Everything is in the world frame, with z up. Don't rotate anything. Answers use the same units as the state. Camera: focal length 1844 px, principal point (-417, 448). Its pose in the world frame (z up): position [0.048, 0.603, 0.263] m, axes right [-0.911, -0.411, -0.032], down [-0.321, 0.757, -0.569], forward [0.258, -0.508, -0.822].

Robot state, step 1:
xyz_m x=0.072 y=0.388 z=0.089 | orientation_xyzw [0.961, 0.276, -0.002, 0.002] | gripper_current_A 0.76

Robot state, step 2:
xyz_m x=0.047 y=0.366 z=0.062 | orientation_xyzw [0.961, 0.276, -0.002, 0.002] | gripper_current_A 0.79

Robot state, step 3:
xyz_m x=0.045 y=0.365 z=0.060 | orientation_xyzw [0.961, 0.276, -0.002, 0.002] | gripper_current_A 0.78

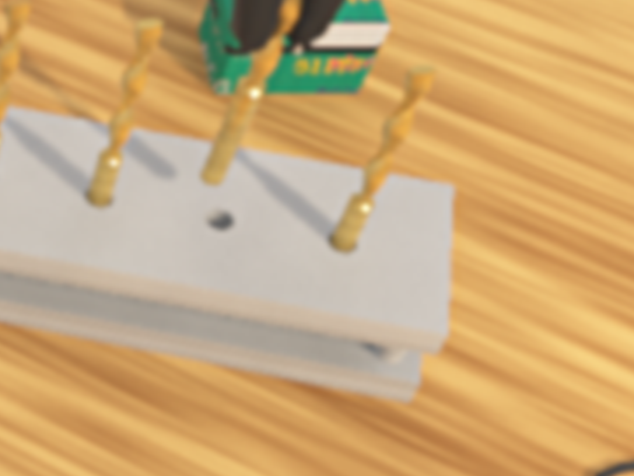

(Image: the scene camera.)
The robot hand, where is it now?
x=0.045 y=0.365 z=0.060
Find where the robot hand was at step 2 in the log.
x=0.047 y=0.366 z=0.062
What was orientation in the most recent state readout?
[0.961, 0.276, -0.002, 0.002]
